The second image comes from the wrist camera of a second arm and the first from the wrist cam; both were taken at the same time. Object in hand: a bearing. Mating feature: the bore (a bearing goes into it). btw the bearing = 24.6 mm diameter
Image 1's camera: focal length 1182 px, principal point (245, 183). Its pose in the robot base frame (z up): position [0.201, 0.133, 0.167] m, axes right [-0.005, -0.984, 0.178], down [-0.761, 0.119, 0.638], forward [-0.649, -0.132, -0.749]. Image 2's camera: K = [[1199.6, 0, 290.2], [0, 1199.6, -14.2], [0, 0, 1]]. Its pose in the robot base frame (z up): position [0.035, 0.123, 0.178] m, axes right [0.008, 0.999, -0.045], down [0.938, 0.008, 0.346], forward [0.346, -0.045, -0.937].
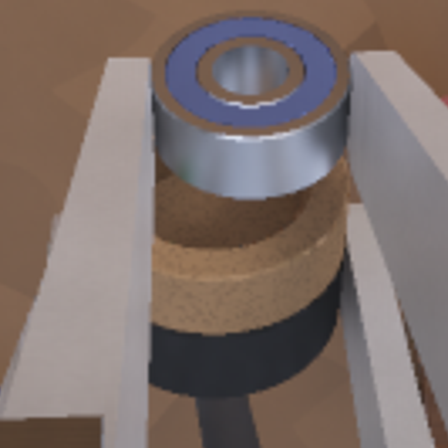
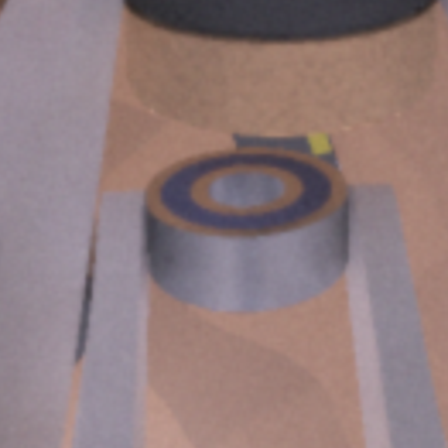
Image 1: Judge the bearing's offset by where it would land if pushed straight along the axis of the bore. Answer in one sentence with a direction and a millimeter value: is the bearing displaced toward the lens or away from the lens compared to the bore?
It is displaced 5 mm toward the lens.
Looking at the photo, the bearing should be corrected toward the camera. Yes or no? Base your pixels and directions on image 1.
No
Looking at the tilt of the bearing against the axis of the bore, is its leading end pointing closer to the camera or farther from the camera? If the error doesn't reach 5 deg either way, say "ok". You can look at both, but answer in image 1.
ok
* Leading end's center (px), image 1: (250, 129)
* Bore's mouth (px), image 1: (214, 177)
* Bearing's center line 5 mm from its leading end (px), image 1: (250, 99)
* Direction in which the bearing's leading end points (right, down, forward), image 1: [0.01, 0.71, 0.70]
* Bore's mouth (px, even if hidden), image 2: (280, 74)
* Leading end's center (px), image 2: (246, 188)
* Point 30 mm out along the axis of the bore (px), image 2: (282, 289)
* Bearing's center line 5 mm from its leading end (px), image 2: (247, 226)
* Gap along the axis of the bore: 13 mm
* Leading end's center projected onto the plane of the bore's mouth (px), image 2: (244, 91)
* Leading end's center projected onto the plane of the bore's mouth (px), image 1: (250, 202)
